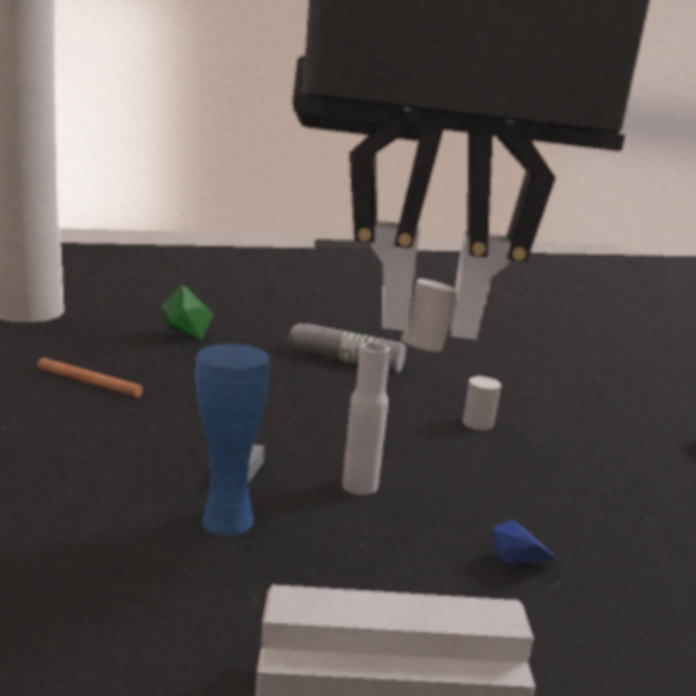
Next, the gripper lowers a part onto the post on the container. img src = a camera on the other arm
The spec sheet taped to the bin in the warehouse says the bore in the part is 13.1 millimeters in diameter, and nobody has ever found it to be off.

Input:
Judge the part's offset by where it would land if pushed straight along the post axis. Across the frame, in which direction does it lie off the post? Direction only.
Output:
right

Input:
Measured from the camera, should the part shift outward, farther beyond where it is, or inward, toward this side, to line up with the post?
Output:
Outward

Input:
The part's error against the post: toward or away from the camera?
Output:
Toward

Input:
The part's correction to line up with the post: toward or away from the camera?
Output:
Away

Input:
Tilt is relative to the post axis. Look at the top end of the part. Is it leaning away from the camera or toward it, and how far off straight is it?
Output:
Away from the camera, 5 degrees

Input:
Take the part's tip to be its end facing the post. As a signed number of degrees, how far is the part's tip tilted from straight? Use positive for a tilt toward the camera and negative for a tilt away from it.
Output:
+5°

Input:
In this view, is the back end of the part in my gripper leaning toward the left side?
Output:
No
